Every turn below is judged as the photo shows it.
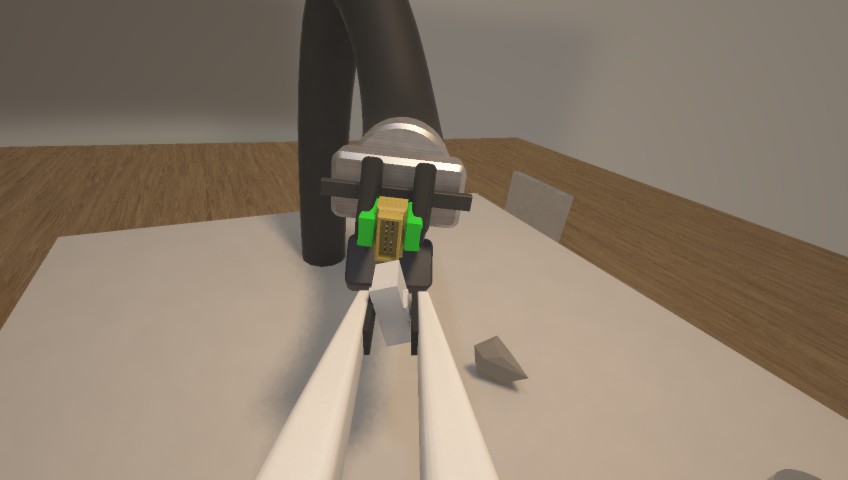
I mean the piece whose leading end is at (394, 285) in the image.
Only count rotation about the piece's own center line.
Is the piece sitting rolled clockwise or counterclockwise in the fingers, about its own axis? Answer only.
Counterclockwise

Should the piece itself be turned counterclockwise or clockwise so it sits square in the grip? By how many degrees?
14.5 degrees clockwise
